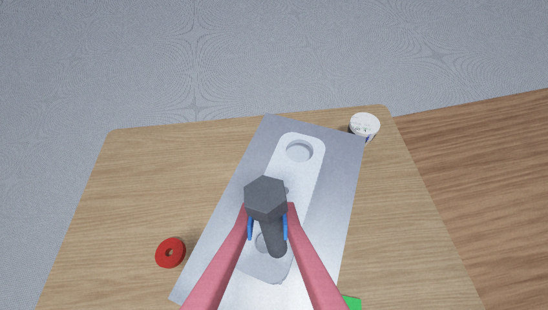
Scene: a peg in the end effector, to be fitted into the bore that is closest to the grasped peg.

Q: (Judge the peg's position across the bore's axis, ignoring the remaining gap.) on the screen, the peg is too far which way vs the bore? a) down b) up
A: a

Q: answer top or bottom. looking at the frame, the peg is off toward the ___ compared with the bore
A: bottom

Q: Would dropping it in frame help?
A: No

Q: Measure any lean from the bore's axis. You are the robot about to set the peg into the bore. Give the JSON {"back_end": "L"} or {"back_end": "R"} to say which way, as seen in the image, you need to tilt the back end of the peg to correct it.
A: {"back_end": "R"}

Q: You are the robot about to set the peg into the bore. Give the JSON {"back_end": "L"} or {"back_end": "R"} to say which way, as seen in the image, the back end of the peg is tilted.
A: {"back_end": "L"}

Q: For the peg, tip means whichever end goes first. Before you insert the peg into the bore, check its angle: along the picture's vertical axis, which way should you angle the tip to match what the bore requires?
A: Up

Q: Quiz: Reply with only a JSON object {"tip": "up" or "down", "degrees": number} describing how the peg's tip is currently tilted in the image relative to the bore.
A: {"tip": "down", "degrees": 13}

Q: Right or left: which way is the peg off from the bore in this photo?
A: It's off to the right.

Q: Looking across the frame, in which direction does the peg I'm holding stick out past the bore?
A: To the right.
